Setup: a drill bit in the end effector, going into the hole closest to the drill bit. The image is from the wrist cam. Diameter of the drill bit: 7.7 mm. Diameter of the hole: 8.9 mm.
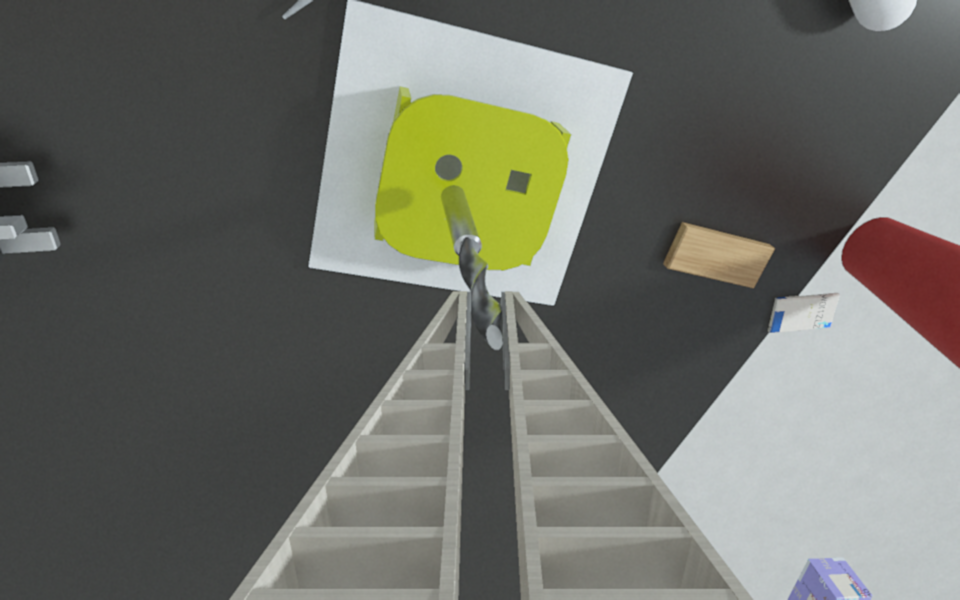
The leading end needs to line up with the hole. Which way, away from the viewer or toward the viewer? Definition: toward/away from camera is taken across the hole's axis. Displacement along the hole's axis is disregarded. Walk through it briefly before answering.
Leading end at (452, 195), hole at (448, 168)
Gap along the axis ≈ 8.4 mm
Pushed straight in, it lands at (449, 186)
Its miss has a component of 17.6 px away from the viewer
Scale that way ≈ 2.99 px/mm
Offset = 17.6 / 2.99 = 5.9 mm
Answer: Toward
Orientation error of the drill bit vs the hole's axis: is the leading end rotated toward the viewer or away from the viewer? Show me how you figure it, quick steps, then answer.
Leading end at (452, 195)
50 mm back along its center line: (479, 286)
If it were straight, that would be at (475, 262)
The difference has a component of 24.2 px away from the viewer
At about 3.55 px/mm, that's 24.2 / 3.55 = 6.8 mm
Its rear end leans asin(6.8 / 50) = 8° that way, so its leading end points toward the viewer
Answer: Toward
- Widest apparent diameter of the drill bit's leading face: 20 px
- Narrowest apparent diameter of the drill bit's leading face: 17 px
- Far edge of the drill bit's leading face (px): (455, 203)
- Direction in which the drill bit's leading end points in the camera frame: [-0.17, -0.59, 0.79]
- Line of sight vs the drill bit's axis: 28°
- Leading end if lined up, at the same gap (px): (451, 176)
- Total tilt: 8°
